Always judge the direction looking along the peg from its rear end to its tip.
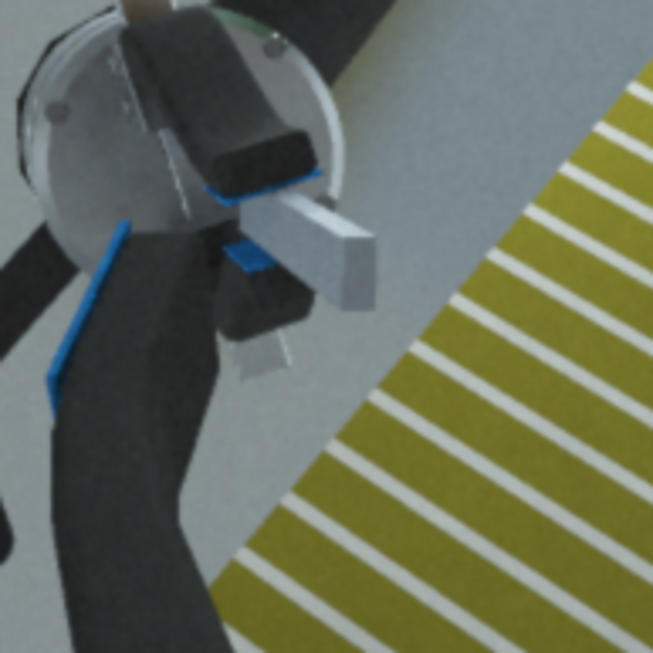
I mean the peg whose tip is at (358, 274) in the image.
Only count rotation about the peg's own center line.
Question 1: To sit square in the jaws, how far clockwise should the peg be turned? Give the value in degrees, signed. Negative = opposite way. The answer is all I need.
19.1

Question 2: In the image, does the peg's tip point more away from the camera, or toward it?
toward
